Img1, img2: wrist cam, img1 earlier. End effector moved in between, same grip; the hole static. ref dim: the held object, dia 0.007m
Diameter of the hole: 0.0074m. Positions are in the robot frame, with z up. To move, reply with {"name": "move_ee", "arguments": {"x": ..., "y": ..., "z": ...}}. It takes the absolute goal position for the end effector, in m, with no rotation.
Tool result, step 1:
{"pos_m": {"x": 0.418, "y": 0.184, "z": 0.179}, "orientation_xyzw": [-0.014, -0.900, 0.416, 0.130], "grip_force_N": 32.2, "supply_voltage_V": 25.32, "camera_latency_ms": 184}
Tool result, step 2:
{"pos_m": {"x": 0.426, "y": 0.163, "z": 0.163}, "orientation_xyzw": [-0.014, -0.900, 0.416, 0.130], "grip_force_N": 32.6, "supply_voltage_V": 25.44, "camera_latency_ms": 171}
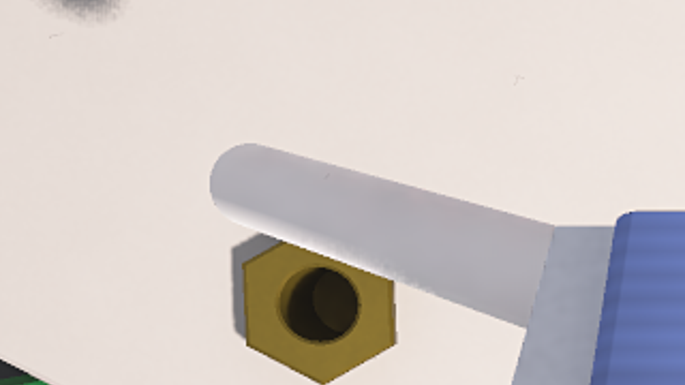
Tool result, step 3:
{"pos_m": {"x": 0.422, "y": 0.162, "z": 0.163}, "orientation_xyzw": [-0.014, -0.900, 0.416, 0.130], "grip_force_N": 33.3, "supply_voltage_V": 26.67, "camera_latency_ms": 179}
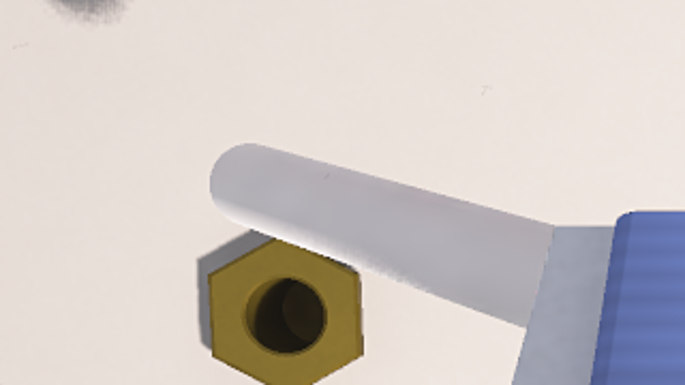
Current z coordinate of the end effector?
0.163 m
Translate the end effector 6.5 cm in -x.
{"name": "move_ee", "arguments": {"x": 0.357, "y": 0.162, "z": 0.163}}
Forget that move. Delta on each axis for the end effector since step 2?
{"x": -0.004, "y": -0.001, "z": 0.000}
